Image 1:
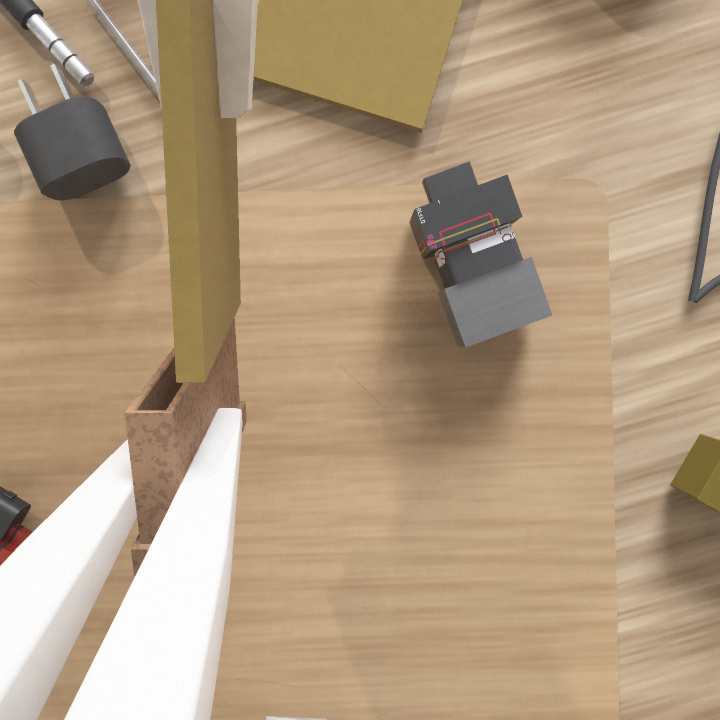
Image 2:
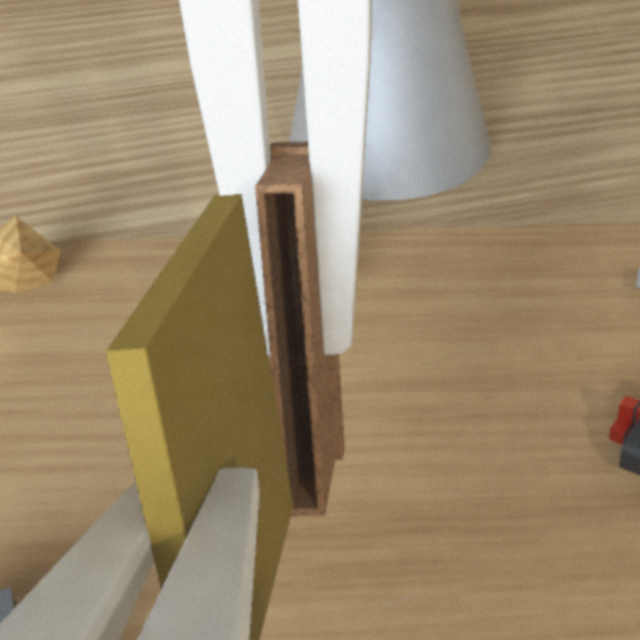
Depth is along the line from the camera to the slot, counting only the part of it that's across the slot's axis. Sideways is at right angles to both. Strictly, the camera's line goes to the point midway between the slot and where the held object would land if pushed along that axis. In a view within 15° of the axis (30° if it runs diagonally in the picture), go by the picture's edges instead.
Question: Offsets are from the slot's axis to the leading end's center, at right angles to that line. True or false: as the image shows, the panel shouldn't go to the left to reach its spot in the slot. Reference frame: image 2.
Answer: True
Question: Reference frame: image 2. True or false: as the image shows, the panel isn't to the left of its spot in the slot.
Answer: False
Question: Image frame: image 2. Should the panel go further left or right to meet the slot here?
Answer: right
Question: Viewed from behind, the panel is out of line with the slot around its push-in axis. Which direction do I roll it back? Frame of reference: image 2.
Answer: Clockwise
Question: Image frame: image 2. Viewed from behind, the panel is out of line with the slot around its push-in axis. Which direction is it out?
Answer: Counterclockwise
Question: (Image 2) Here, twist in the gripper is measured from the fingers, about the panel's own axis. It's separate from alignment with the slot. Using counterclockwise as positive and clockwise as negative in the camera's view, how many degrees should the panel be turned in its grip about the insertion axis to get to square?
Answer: -3°
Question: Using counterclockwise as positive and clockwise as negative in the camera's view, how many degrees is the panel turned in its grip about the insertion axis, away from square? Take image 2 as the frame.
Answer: +3°
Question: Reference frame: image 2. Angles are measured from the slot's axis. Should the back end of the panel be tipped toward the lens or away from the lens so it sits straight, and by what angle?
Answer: Toward the lens, 3°
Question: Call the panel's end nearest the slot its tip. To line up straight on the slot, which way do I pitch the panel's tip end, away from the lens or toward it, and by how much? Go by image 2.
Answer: Away from the lens, 3°
